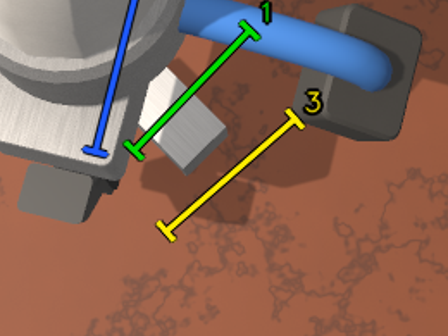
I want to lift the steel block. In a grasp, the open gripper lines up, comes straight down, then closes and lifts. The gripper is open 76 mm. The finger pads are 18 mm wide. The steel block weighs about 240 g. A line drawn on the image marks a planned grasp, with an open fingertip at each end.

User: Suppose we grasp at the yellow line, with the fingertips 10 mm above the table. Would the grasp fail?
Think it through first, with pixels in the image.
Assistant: Open fingertips: [166, 231] and [294, 118]
Way in: clear.
Between the pads: nothing. They close 5 mm to the side of it.
Answer: Yes
